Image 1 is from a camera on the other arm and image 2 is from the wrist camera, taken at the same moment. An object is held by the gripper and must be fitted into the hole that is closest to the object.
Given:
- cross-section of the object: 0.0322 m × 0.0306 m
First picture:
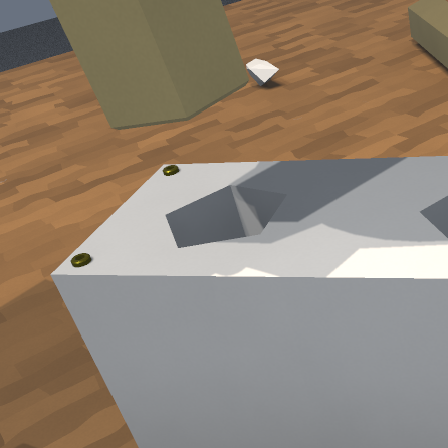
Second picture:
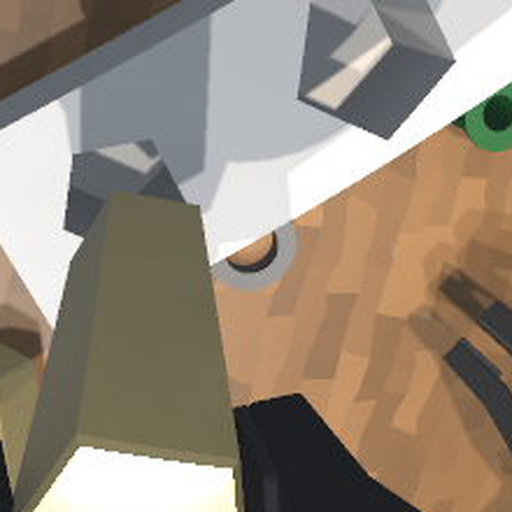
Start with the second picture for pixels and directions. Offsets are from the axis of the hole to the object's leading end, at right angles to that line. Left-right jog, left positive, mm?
2 mm

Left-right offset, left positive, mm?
-2 mm

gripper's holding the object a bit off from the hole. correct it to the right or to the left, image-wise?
to the left

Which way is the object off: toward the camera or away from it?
Away from the camera, 5 mm.

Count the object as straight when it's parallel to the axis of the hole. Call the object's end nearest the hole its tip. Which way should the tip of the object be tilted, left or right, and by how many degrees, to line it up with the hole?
Left, 5.5 degrees

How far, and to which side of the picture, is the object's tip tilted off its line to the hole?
5.5° to the right

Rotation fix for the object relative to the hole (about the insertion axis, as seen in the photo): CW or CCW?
CCW

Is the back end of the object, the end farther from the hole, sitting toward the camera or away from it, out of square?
Away from it
